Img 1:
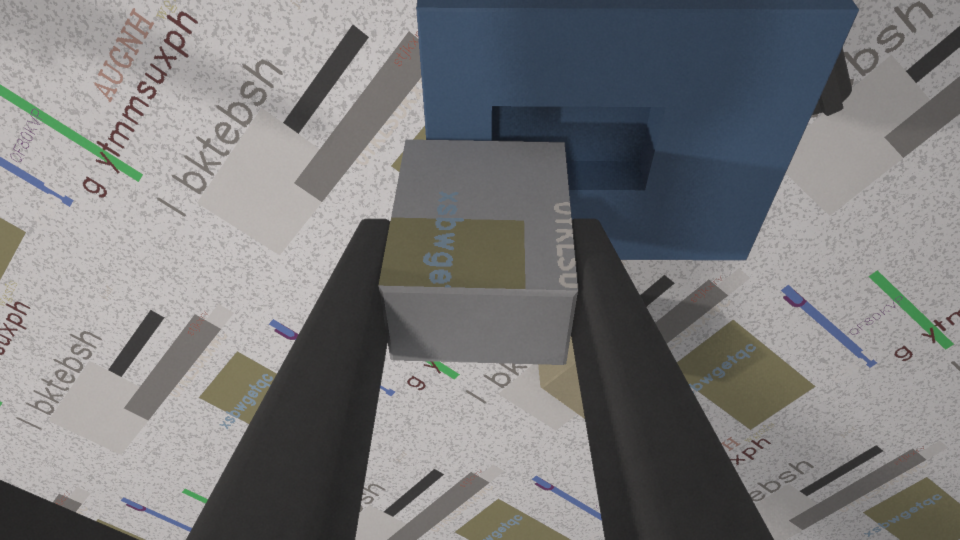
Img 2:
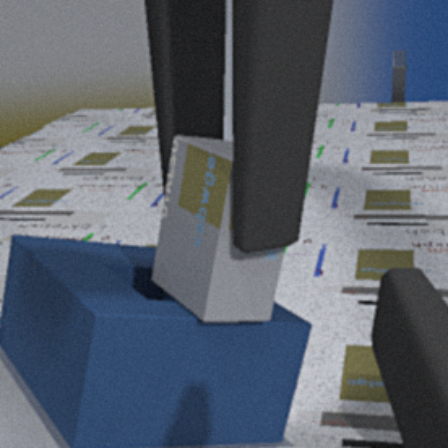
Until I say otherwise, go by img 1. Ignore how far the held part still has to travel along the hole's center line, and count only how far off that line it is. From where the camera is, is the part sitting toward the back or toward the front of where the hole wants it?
back

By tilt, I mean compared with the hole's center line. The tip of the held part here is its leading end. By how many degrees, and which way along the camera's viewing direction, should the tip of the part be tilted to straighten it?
3° toward the camera

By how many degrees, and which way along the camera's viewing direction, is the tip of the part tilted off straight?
3° away from the camera

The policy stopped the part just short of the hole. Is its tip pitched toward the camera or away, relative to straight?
Its tip is pitched away from the camera.

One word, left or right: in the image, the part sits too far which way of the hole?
left

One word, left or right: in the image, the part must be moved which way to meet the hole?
right

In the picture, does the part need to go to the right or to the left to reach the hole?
It needs to go to the right.
